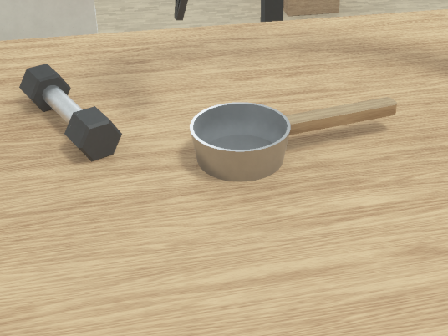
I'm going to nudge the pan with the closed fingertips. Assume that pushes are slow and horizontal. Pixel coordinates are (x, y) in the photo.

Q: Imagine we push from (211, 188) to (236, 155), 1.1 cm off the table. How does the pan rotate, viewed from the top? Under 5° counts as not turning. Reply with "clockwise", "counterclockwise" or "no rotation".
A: clockwise
